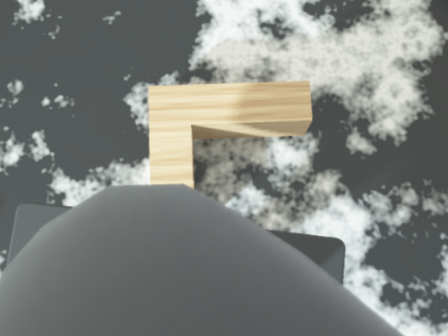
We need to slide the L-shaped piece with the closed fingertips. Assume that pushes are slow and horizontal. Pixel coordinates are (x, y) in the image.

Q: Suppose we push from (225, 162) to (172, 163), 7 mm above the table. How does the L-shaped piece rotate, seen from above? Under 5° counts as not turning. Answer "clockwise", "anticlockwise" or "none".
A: clockwise
